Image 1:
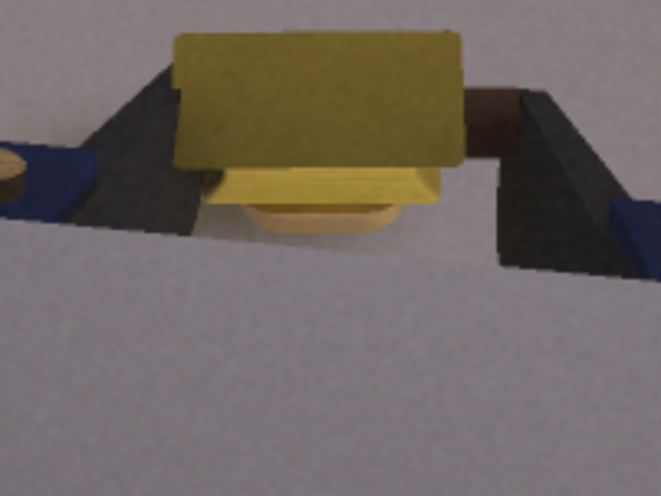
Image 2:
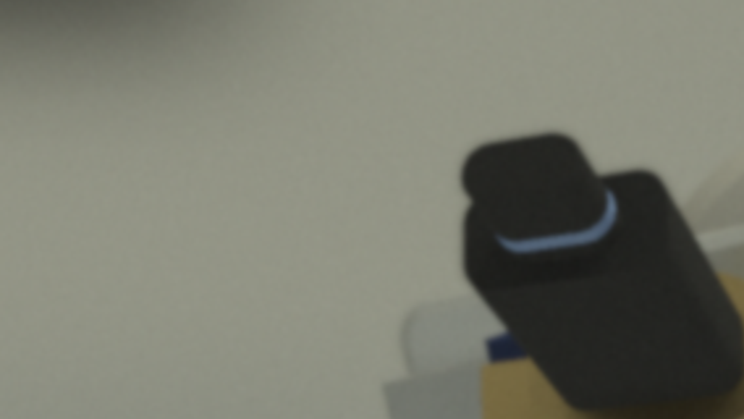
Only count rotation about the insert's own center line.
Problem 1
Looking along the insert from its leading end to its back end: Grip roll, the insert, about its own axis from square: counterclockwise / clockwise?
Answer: clockwise

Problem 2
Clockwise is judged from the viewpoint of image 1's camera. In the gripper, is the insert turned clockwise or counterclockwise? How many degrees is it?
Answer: 6° counterclockwise

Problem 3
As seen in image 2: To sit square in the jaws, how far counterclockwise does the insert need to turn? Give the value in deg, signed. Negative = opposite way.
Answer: 6
